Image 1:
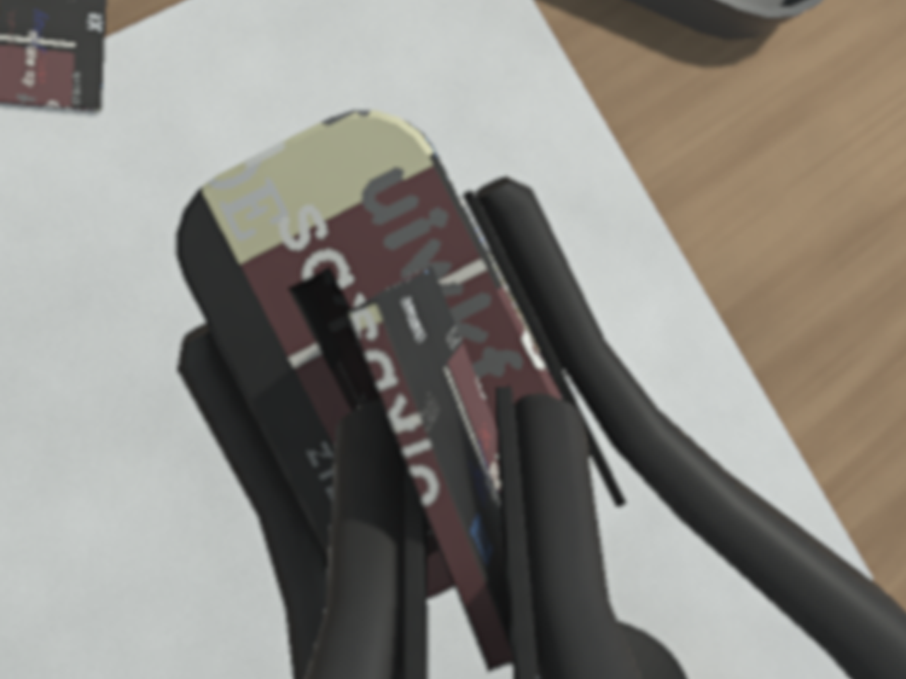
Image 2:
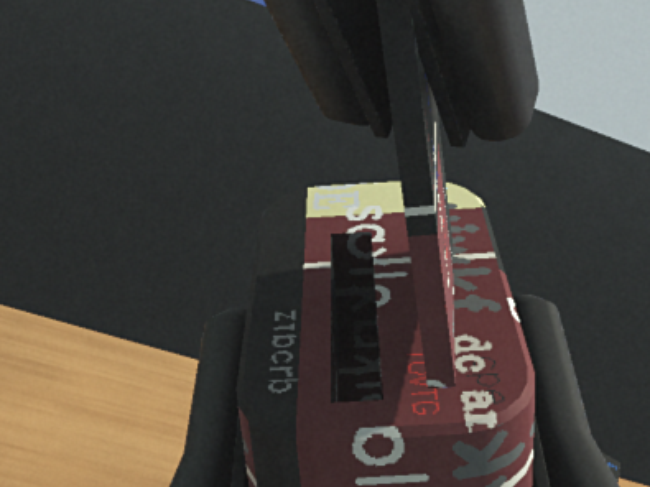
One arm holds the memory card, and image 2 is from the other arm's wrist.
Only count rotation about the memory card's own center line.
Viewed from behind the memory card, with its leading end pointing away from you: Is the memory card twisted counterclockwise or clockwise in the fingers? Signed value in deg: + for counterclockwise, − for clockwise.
19
